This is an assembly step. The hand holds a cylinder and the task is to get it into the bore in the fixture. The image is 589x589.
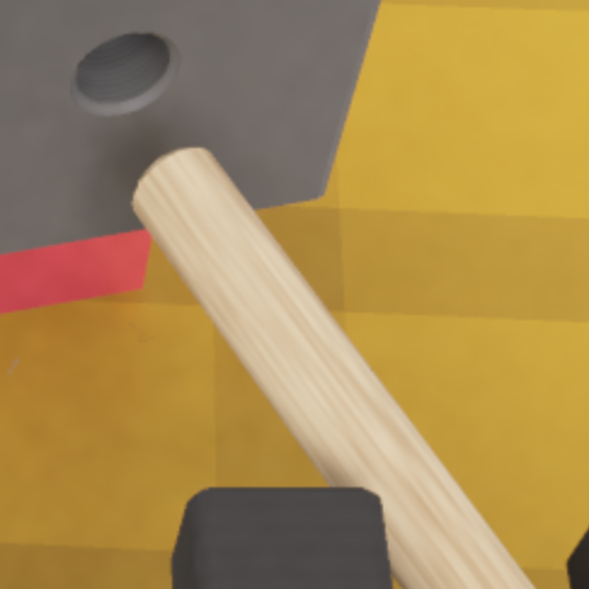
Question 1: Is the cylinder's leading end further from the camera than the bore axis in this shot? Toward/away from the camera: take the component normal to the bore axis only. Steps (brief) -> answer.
Tip at [167, 175], bore at [125, 74]
Gap along the axis ≈ 6.7 mm
Pushed straight in, it lands at [135, 83]
Its miss has a component of 11.4 px further from the camera
Scale that way ≈ 11.9 px/mm
Offset = 11.4 / 11.9 = 1.0 mm
So: yes
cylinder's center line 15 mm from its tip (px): [314, 378]
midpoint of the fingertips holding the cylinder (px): [475, 524]
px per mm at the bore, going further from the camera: 12.0
